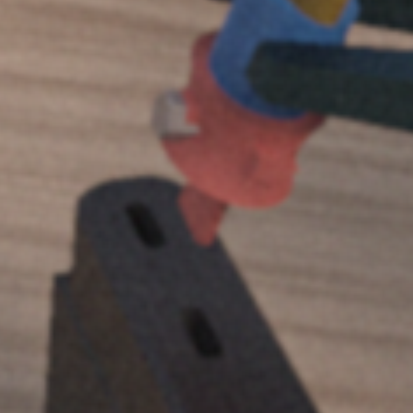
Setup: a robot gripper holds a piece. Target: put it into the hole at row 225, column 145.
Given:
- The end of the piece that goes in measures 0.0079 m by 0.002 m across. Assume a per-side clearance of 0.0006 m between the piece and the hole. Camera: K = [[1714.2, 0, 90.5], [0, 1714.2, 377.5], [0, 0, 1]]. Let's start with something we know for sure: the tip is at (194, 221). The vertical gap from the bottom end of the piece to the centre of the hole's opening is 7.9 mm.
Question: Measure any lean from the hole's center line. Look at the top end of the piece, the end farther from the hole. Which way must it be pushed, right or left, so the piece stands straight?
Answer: Left

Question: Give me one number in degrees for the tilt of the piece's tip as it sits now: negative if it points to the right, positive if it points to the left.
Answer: +14°

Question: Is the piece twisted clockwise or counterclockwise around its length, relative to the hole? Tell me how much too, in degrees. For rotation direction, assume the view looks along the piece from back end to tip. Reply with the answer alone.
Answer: 0°

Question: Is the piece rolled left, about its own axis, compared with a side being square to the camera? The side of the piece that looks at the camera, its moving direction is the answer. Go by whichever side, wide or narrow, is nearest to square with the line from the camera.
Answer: No

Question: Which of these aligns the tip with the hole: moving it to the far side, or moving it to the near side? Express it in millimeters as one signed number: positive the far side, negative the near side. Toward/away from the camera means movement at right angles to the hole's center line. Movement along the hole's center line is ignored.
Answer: 9
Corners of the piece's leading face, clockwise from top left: (176, 197), (192, 198), (213, 246), (197, 245)
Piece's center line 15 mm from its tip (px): (245, 113)
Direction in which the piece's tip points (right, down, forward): [-0.31, 0.69, 0.66]
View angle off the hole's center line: 54°
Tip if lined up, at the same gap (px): (151, 169)
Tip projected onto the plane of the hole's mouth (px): (187, 278)
